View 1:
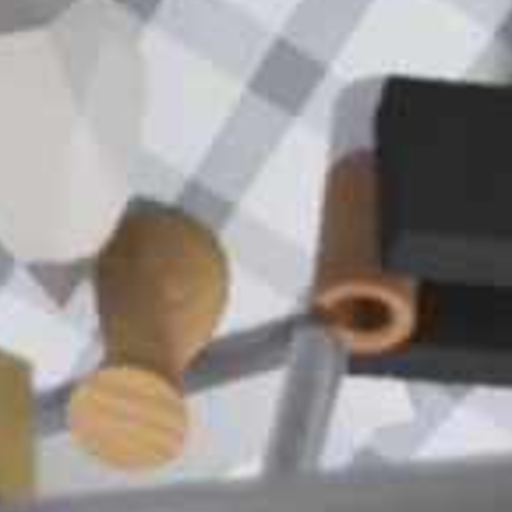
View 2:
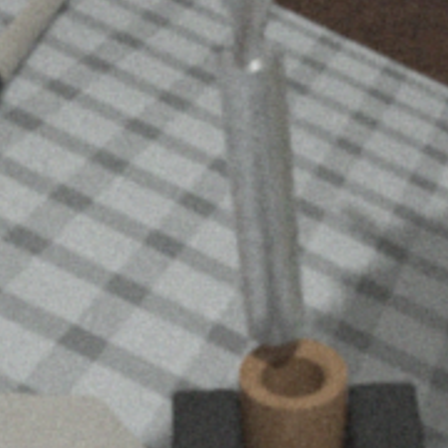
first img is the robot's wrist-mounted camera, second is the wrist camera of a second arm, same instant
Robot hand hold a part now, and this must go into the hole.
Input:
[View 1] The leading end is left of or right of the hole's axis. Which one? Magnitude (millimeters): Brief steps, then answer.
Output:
Leading end at [322, 339], hole at [360, 318]
Gap along the axis ≈ 2.5 mm
Pushed straight in, it lands at [325, 321]
Its miss has a component of 34.7 px left
Scale that way ≈ 9.0 px/mm
Offset = 34.7 / 9.0 = 3.9 mm
=> Left, 3.9 mm
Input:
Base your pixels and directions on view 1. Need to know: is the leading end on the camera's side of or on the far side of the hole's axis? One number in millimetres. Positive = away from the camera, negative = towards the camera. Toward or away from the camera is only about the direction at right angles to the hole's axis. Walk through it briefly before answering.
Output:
View 1: leading end at [322, 339], hole at [360, 318]
View 2: leading end at [276, 333], hole at [292, 372]
Let g be the gap along the axis, d the offset away from view 1's camera, and s the offset to the right in view 1
s ≈ -3.9 mm
In view 1 it looks 2.5 mm out along the axis: 0.79 g + 0.61 d + 0.01 s = 2.5
In view 2 it looks -1.8 mm across the axis (right is positive): -0.97 d + 0.23 s = -1.8
Solving: g = 2.5 mm, d = 0.9 mm
=> +0.9
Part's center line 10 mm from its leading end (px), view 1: [303, 417]
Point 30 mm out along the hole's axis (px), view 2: [295, 119]
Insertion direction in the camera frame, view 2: [0.03, 0.74, 0.67]
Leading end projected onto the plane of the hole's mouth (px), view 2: [276, 350]
